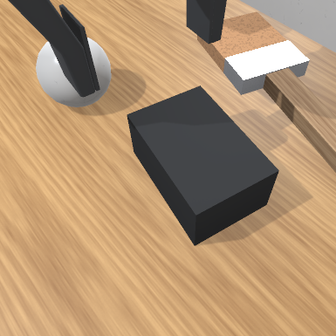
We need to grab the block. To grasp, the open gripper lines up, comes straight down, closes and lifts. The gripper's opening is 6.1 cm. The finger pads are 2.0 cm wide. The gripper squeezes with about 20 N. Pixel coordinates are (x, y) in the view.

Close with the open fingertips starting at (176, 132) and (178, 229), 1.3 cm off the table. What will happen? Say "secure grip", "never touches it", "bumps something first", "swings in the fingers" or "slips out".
bumps something first
